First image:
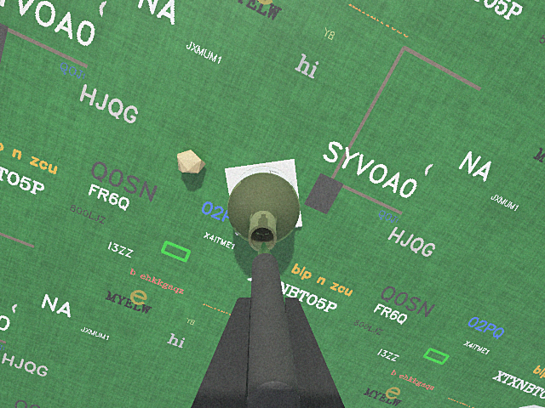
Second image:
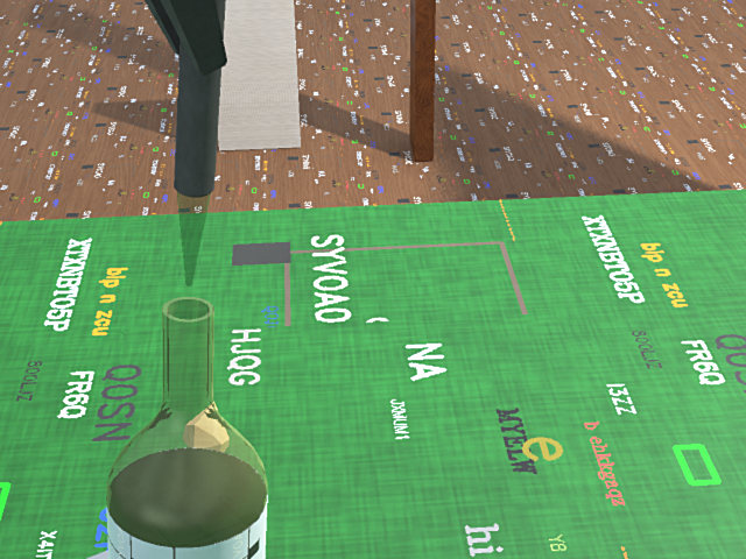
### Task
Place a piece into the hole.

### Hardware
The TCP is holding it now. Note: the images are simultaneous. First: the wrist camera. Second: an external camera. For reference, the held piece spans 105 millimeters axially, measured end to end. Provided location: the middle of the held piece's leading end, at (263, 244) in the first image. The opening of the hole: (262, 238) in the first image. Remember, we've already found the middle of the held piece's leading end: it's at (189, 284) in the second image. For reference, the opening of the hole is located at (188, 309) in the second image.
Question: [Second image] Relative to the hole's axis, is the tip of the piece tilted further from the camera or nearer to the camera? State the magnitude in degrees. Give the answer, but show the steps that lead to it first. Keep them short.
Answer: If it were straight, the piece would be seen about 62° from end-on
It's seen about 61° from end-on
Its back end leans 62 - 61 = 1° nearer to the camera, so its tip points further from the camera
Answer: Further, 1°
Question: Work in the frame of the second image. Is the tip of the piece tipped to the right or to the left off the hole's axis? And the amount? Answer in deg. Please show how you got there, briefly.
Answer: Tip at (189, 284)
50 mm back along its center line: (198, 106)
If it were straight, that would be at (189, 104)
The difference has a component of 8.7 px to the right
At about 4.14 px/mm, that's 8.7 / 4.14 = 2.1 mm
Its back end leans asin(2.1 / 50) = 2° that way, so its tip points to the left
Answer: Left, 2°
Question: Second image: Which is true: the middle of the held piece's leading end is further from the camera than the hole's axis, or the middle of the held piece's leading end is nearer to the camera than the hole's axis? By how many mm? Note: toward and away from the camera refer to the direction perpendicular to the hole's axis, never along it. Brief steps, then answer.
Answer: The second image: tip at (189, 284), hole at (188, 309)
The first image: tip at (263, 244), hole at (262, 238)
Let g be the gap along the axis, d the offset away from the second image's camera, and s the offset to the right in the second image
s ≈ 0.2 mm
In the second image it looks 6.5 mm out along the axis: 0.87 g + 0.49 d = 6.5
In the first image it looks 0.7 mm across the axis (right is positive): -0.95 d + 0.32 s = 0.7
Solving: g = 7.8 mm, d = -0.7 mm
Answer: Nearer, 0.7 mm
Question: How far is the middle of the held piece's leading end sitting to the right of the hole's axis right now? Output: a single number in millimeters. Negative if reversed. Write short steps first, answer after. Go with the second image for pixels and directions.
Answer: Tip at (189, 284), hole at (188, 309)
Gap along the axis ≈ 7.8 mm
Pushed straight in, it lands at (188, 310)
Its miss has a component of 0.7 px to the right
Scale that way ≈ 3.78 px/mm
Offset = 0.7 / 3.78 = 0.2 mm
Answer: 0.2
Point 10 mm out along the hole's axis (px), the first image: (262, 245)
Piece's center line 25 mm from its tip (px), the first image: (264, 262)
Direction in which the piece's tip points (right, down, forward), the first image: [-0.03, -0.20, 0.98]
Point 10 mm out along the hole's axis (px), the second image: (188, 276)
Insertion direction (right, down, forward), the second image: [-0.08, 0.88, 0.46]
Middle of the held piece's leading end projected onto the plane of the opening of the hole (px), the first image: (263, 238)
